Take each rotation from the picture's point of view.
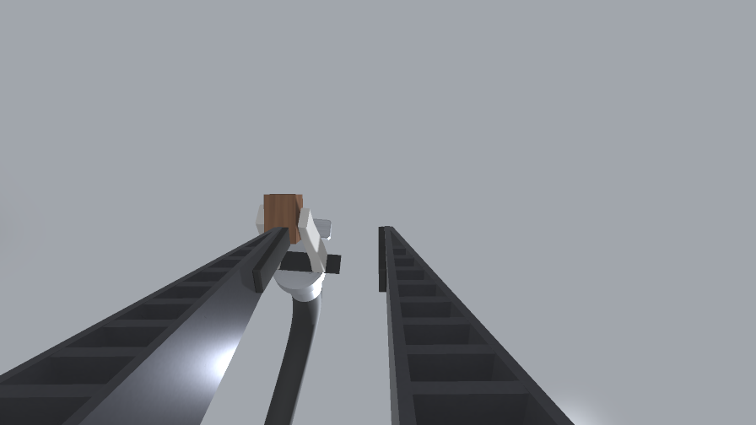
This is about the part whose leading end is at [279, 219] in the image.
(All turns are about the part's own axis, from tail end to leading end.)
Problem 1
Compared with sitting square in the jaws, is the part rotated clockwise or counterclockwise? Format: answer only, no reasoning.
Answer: counterclockwise
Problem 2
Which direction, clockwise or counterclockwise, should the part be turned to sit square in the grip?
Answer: clockwise
